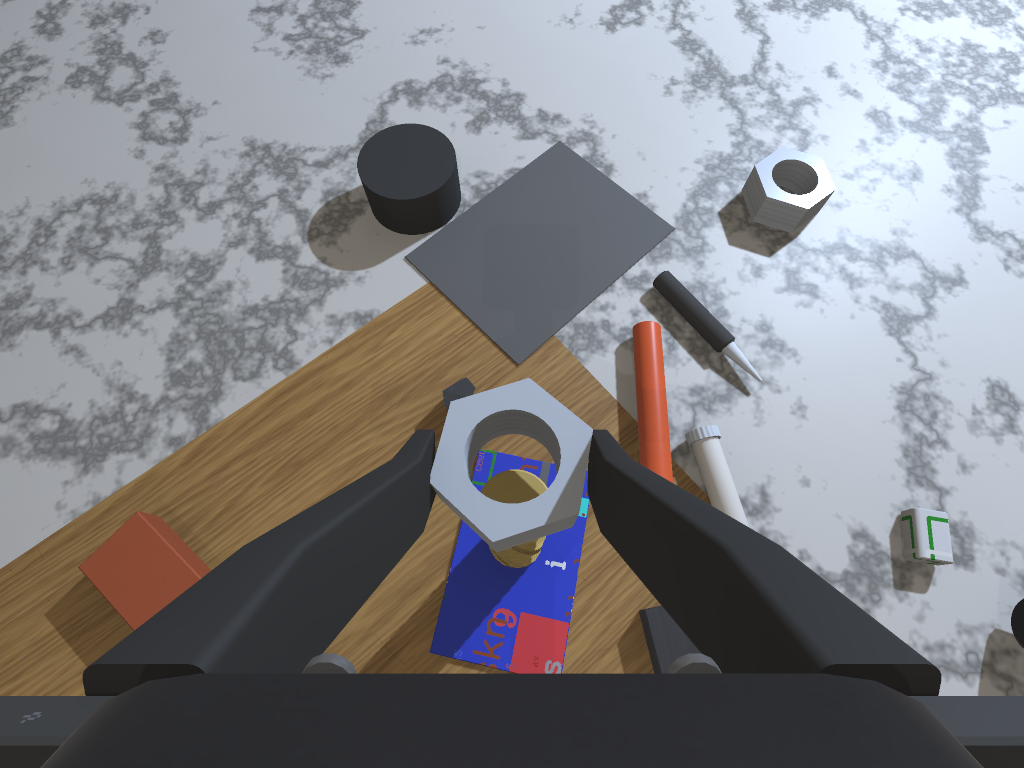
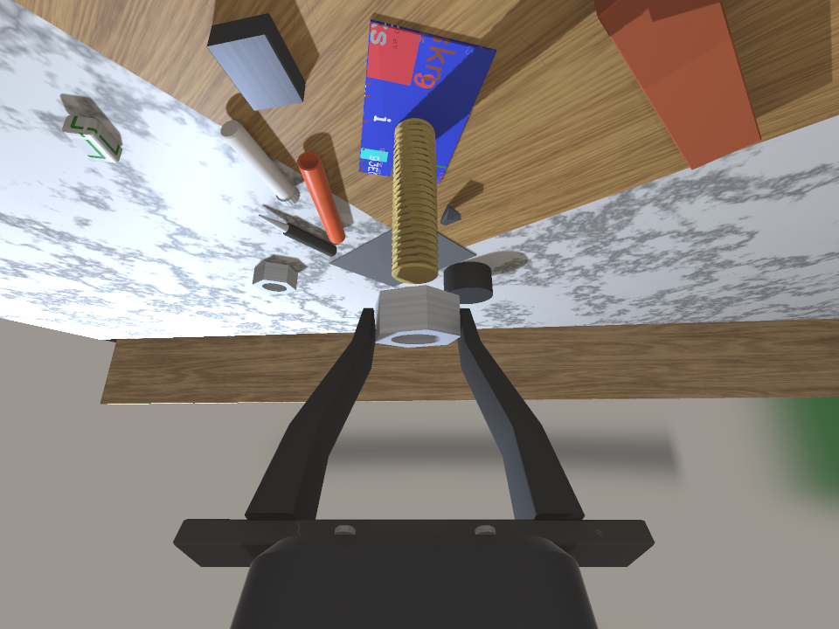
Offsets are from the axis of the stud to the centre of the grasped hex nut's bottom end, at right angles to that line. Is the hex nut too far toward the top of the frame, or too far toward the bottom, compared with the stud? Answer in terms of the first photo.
Too far toward the top

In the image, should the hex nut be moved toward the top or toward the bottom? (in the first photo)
Bottom

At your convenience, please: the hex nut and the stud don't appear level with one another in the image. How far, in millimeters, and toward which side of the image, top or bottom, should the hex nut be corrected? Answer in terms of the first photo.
Toward the bottom, 7 mm
